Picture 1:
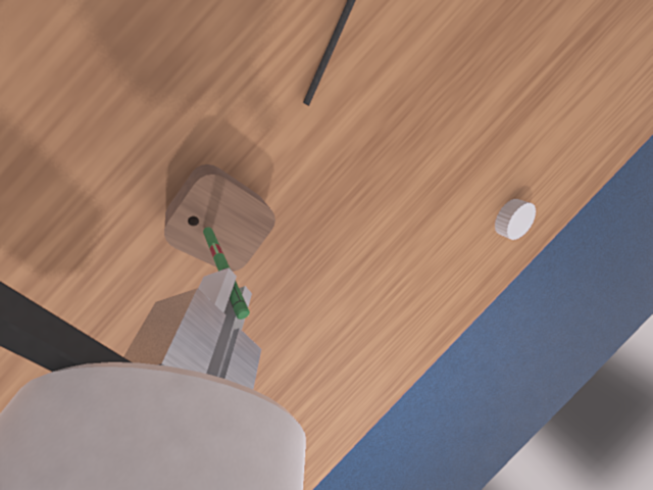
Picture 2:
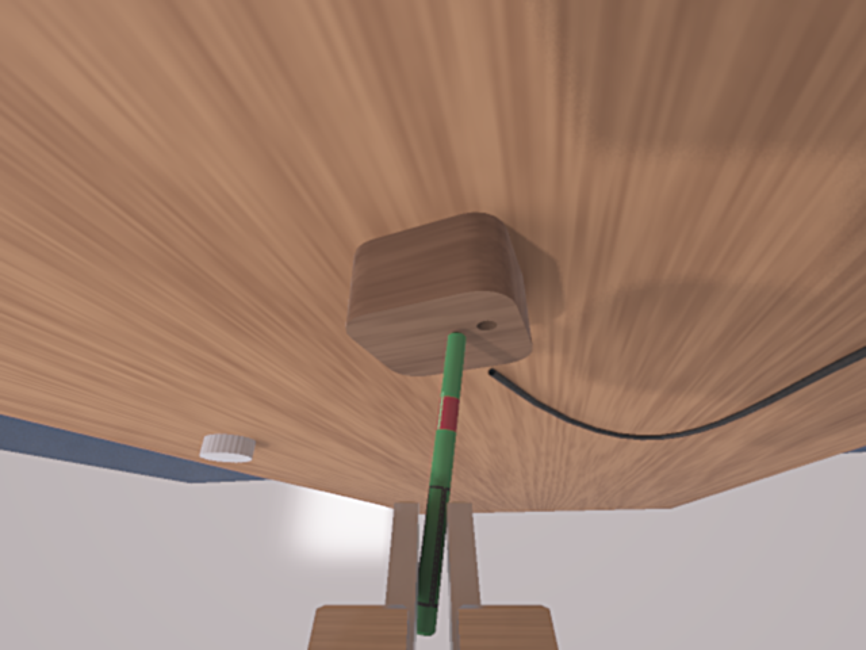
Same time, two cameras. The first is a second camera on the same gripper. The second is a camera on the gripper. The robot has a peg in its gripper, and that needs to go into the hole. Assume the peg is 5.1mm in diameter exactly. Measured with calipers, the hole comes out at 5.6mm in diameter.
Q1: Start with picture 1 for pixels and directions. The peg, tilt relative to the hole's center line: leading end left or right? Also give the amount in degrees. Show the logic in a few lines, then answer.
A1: Leading end at (207, 230)
50 mm back along its center line: (231, 287)
If it were straight, that would be at (219, 278)
The difference has a component of 10.2 px right
At about 2.63 px/mm, that's 10.2 / 2.63 = 3.9 mm
Its rear end leans asin(3.9 / 50) = 4° that way, so its leading end points left
Final answer: 4° left
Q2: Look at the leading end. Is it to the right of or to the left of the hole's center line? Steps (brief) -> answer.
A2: Leading end at (207, 230), hole at (193, 221)
Gap along the axis ≈ 1.6 mm
Pushed straight in, it lands at (207, 229)
Its miss has a component of 12.1 px right
Scale that way ≈ 2.04 px/mm
Offset = 12.1 / 2.04 = 5.9 mm
Final answer: right
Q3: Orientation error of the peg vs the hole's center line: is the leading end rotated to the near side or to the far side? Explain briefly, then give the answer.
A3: If it were straight, the peg would be seen about 23° from end-on
It's seen about 30° from end-on
Its rear end leans 30 - 23 = 7° to the far side, so its leading end points to the near side
Final answer: near side
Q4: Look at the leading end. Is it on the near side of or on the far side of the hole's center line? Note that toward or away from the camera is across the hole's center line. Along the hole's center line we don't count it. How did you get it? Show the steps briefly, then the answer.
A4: Picture 1: leading end at (207, 230), hole at (193, 221)
Picture 2: leading end at (457, 335), hole at (486, 325)
Let g be the gap along the axis, d the offset away from picture 1's camera, and s the offset to the right in picture 1
s ≈ 5.9 mm
In picture 1 it looks 5.9 mm out along the axis: 0.35 g + 0.94 d - 0.05 s = 5.9
In picture 2 it looks 2.0 mm out along the axis: 0.87 g - 0.28 d + 0.39 s = 2.0
Solving: g = 1.6 mm, d = 6.0 mm
Final answer: far side
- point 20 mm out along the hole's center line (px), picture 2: (492, 395)
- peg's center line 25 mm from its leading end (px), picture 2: (447, 423)
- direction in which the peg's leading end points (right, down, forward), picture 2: [0.13, -0.87, 0.47]
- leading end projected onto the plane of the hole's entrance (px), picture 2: (457, 330)
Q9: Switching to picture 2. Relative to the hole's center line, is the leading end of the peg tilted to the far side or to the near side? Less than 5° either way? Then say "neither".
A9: neither
